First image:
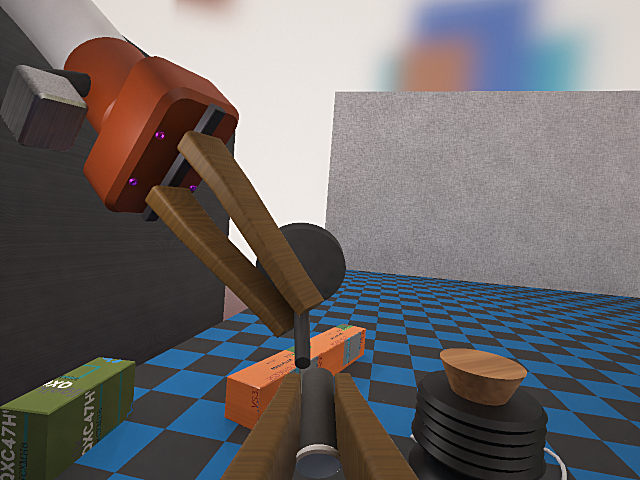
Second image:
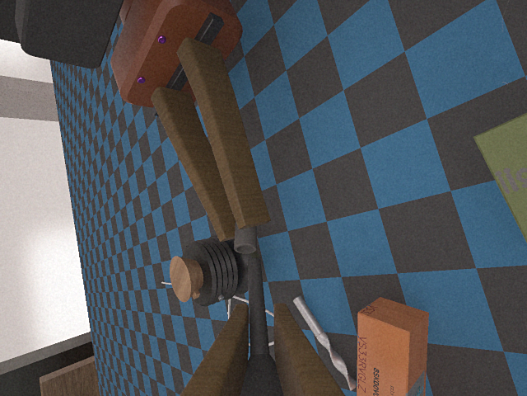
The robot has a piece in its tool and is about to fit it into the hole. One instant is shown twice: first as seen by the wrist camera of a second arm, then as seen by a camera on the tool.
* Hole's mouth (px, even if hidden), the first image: (317, 377)
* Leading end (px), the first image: (302, 363)
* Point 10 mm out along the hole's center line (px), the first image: (317, 358)
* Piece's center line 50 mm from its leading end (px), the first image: (301, 297)
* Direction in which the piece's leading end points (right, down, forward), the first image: [0.05, 0.44, -0.90]
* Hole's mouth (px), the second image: (245, 249)
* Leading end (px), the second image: (254, 260)
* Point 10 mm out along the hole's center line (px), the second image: (245, 266)
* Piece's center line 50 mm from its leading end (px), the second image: (260, 368)
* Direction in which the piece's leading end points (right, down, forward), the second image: [-0.08, -0.82, 0.57]
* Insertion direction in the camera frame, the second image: [-0.01, -0.82, 0.57]
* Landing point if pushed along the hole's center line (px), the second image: (254, 245)
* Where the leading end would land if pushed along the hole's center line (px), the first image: (302, 379)
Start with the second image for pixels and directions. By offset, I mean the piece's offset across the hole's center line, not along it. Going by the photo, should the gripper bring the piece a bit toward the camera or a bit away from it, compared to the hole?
A bit away from the camera, 4.7 mm.
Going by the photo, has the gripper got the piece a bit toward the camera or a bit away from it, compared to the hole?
A bit toward the camera, 4.7 mm.
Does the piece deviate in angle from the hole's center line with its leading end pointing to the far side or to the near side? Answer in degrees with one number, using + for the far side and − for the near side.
+1
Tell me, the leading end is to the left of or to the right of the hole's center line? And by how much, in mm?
Right, 4.8 mm
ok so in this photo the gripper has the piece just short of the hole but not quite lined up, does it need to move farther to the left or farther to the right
farther to the left
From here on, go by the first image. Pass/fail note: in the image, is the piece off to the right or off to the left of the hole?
Off to the left
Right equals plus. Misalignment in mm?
-6.6 mm
